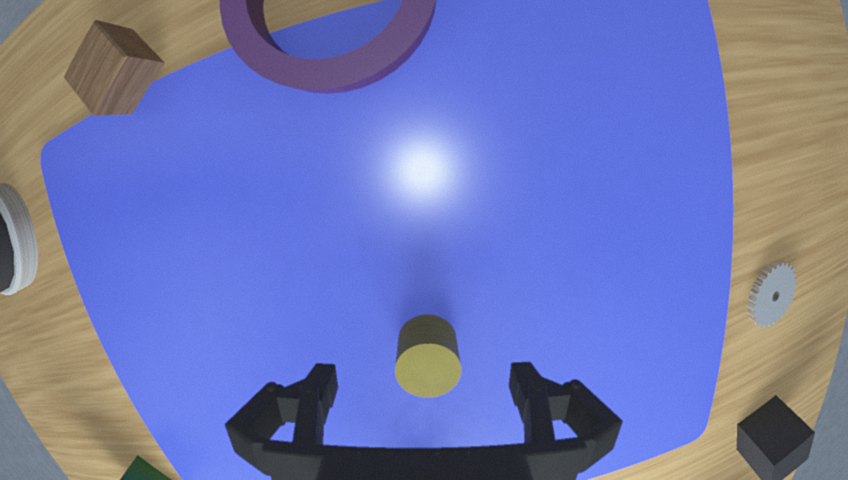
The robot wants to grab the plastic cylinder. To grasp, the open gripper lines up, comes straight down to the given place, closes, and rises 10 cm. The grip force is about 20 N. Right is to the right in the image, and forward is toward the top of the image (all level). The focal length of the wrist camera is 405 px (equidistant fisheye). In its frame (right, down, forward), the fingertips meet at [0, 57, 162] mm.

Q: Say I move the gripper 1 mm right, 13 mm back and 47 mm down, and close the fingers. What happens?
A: It's held firmly, and lifts cleanly.
